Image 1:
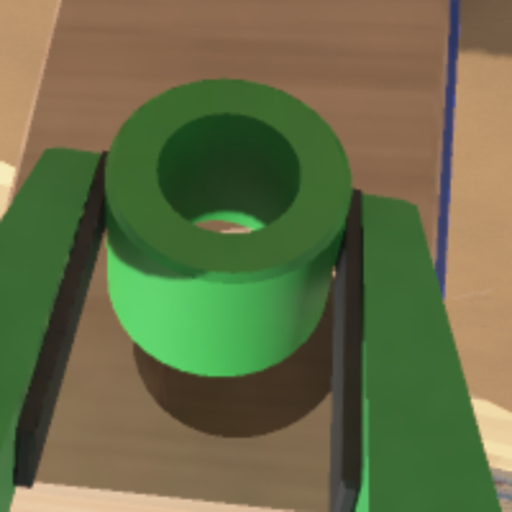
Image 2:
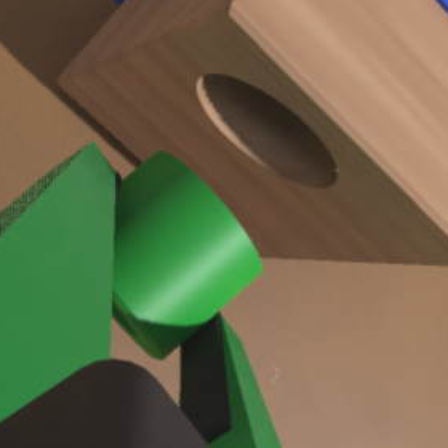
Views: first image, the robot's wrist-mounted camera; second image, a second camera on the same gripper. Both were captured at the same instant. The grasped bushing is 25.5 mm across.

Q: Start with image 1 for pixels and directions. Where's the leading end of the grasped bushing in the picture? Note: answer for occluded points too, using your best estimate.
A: x=218, y=274

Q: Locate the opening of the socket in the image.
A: x=240, y=328

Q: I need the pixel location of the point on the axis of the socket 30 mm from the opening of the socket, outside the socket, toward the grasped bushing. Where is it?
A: x=204, y=224

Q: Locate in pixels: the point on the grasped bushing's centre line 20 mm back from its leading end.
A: x=228, y=177

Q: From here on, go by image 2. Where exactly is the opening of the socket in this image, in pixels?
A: x=265, y=132

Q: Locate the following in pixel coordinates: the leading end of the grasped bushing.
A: x=208, y=213

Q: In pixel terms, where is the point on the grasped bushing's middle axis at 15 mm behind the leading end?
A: x=136, y=274

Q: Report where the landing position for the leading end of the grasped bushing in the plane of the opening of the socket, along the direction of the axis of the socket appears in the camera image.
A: x=268, y=134

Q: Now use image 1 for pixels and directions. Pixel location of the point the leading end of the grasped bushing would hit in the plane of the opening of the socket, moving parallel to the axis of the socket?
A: x=237, y=328

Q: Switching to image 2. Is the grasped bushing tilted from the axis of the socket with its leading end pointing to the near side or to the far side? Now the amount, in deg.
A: Near side, 4 deg

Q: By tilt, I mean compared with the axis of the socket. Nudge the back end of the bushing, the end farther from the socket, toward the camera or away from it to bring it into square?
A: Toward the camera

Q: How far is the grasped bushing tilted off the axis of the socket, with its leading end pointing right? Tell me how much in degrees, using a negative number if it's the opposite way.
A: +12

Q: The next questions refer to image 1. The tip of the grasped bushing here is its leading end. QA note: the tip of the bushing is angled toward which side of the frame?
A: Left

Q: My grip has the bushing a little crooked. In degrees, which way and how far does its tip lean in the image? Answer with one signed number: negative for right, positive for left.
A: 12°
